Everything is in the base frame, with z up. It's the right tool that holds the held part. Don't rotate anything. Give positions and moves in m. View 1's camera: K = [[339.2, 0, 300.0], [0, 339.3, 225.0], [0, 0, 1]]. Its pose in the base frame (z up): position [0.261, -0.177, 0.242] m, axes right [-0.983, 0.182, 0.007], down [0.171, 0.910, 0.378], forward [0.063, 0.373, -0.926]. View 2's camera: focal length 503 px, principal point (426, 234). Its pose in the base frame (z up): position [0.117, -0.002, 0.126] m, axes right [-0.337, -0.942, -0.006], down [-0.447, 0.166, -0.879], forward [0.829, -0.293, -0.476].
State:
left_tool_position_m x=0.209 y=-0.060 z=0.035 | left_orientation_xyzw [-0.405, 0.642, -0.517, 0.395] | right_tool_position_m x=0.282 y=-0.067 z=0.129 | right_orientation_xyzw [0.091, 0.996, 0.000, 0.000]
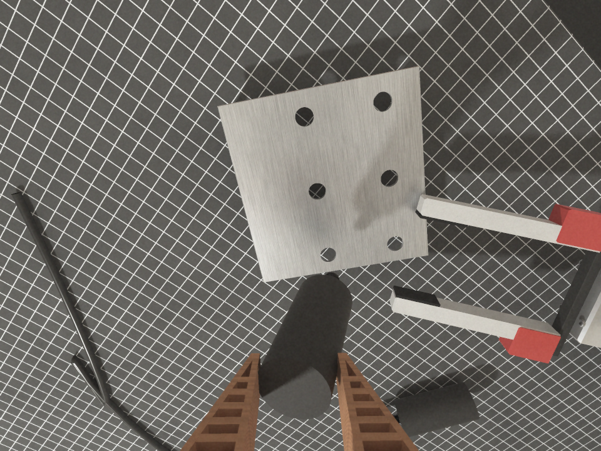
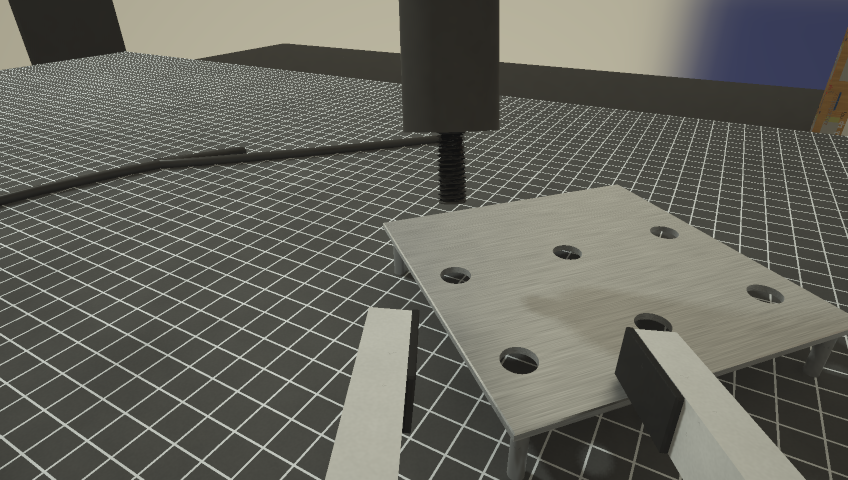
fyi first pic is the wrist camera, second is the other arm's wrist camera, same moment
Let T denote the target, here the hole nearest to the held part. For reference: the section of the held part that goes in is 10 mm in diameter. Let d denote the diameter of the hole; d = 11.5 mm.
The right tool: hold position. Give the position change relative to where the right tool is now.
x=0.000 y=0.000 z=0.000

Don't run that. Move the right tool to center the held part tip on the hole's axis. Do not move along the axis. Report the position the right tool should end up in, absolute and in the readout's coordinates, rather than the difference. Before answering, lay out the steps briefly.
Now at x=0.282 y=-0.067 z=0.129
Move by x=0.000 y=-0.002 z=0.000
x: 0.282 + 0.000 = 0.282
y: -0.067 - 0.002 = -0.069
z: 0.129 + 0.000 = 0.129
=> x=0.282 y=-0.069 z=0.129
